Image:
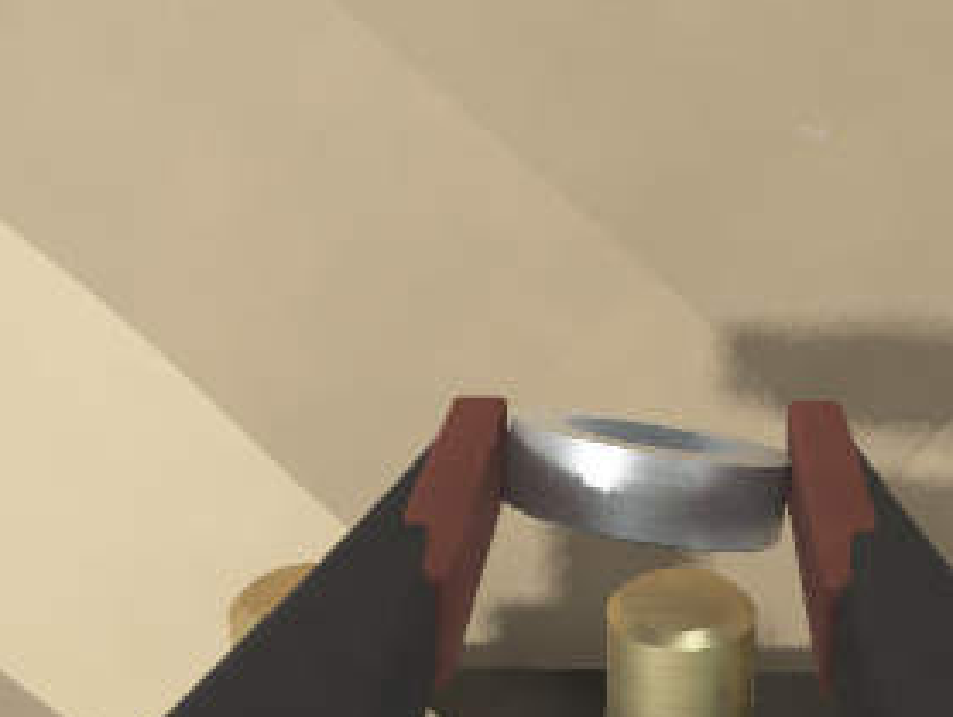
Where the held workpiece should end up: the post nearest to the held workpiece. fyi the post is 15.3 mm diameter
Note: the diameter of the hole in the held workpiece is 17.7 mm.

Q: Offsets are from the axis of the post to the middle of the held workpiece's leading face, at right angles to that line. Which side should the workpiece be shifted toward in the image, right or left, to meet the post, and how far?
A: Right, 4.4 mm
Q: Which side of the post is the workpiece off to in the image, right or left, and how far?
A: Left, 4.4 mm
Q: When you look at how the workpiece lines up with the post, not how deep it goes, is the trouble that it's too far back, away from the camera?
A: No
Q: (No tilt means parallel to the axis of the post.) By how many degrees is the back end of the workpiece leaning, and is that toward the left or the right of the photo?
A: 9°, toward the right.
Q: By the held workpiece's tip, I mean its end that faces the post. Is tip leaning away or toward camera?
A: toward
